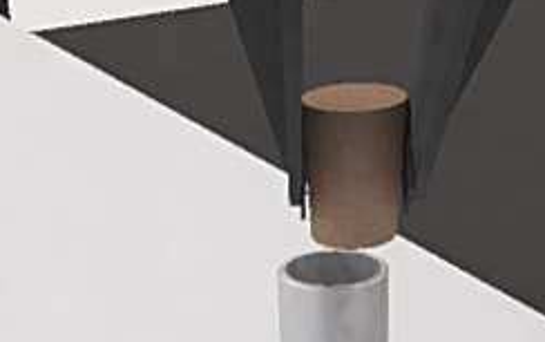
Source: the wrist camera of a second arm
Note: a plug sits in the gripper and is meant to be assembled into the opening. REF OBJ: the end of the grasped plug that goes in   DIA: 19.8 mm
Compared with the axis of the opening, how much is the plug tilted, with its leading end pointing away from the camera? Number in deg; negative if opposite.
1
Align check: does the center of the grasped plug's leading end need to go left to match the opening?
Yes
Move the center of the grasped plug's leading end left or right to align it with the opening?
Left
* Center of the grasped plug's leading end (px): [353, 234]
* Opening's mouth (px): [332, 267]
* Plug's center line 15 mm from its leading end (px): [353, 165]
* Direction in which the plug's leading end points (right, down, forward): [0.07, 0.87, 0.49]
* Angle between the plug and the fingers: 48°
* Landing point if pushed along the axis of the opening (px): [353, 266]
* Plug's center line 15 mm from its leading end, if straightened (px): [353, 165]
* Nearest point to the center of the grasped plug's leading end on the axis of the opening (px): [332, 235]
